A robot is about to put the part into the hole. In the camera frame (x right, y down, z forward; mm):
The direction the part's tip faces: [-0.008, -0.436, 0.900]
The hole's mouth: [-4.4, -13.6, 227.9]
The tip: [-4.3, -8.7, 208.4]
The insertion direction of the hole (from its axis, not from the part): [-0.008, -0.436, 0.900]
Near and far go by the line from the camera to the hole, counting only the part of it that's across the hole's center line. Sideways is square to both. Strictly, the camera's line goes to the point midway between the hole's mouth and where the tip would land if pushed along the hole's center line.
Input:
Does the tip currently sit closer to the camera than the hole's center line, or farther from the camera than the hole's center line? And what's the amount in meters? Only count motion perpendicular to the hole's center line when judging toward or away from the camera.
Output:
closer, 0.0041 m
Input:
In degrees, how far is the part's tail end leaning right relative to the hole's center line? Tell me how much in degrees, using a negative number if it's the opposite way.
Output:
0
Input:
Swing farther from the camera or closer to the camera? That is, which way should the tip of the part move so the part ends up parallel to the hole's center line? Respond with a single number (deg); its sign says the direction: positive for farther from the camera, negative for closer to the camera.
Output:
0
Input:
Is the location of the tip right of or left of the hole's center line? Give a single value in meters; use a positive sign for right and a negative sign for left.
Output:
-0.0002
